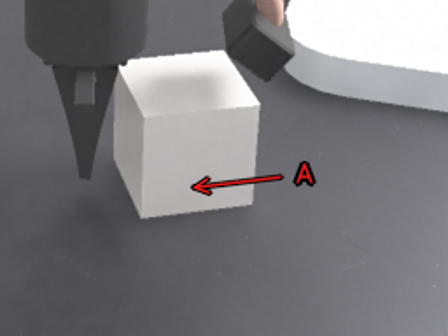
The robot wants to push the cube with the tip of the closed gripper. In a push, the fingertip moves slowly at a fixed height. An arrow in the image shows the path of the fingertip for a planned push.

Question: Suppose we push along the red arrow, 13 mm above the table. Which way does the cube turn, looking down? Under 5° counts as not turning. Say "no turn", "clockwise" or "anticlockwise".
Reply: clockwise
